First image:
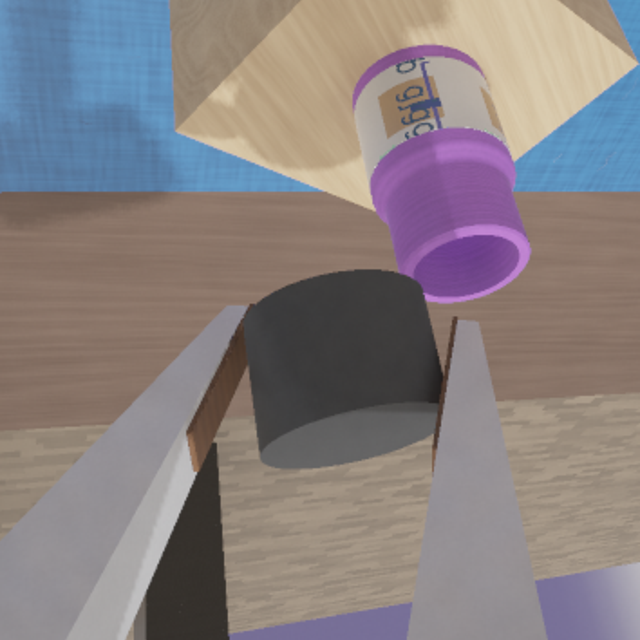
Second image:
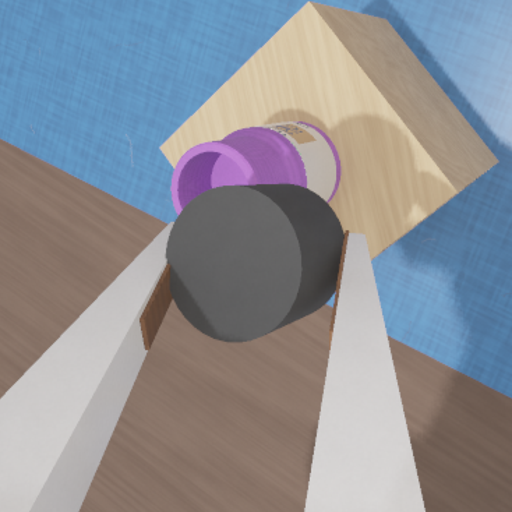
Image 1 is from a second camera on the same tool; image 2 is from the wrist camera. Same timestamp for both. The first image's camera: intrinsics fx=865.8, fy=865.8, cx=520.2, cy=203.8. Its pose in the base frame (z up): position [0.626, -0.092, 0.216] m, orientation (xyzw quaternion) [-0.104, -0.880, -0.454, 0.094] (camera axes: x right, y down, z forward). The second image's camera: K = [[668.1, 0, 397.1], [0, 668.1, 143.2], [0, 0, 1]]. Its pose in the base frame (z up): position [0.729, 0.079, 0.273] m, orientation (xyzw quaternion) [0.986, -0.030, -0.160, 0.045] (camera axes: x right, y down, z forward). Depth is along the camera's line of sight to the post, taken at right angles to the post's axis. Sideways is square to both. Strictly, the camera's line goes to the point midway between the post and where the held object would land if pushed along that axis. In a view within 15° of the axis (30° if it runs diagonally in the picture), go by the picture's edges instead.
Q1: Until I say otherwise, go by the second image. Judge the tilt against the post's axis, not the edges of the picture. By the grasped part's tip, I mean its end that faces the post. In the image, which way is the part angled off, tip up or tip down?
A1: Tip down
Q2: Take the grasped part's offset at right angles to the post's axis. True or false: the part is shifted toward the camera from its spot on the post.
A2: True
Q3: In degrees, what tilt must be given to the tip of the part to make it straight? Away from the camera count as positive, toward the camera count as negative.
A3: -3.1°
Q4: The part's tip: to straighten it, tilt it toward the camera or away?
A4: Toward, by 3.1°.
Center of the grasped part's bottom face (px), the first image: x=335, y=310
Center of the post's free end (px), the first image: x=467, y=267
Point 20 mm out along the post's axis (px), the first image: x=491, y=355
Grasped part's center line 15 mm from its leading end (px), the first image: x=350, y=389
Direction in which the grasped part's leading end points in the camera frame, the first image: [-0.26, -0.85, 0.45]
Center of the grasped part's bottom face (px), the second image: x=284, y=250
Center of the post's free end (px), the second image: x=212, y=193
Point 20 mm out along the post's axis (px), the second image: x=163, y=207
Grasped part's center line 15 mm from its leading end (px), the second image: x=252, y=258
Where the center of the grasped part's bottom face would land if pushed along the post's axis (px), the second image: x=302, y=241
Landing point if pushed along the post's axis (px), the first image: x=328, y=268
